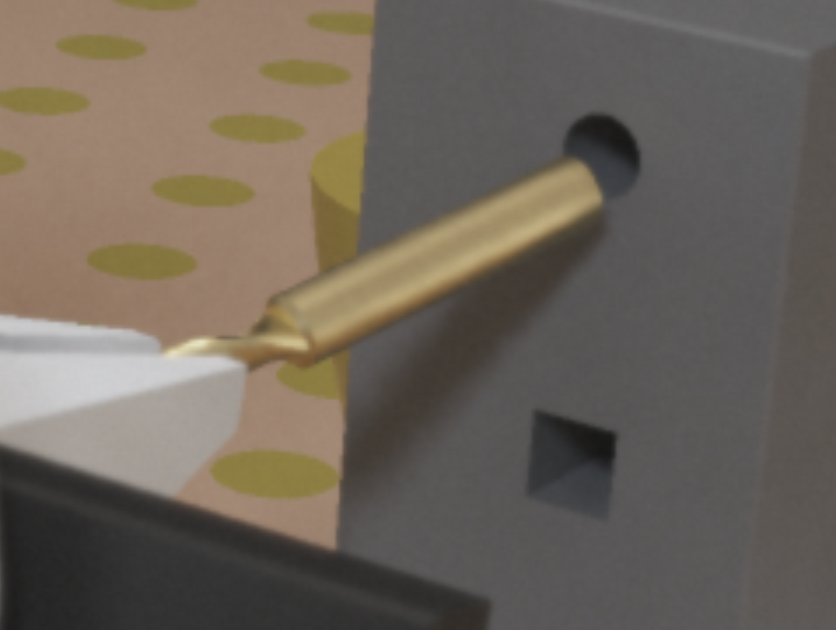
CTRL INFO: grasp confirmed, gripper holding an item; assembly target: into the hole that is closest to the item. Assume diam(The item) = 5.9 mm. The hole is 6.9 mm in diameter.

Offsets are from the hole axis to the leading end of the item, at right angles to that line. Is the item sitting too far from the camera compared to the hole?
Yes

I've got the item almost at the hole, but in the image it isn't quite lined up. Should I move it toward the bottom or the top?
top

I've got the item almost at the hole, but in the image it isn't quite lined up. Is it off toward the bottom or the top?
bottom

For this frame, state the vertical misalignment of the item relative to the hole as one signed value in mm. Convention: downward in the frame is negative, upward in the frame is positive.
-2 mm

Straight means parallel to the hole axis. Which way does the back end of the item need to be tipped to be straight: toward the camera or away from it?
The back end needs to be tipped toward the camera.

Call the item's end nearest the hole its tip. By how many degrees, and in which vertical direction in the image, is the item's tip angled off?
2.4° up

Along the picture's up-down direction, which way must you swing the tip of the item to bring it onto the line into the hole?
Downward
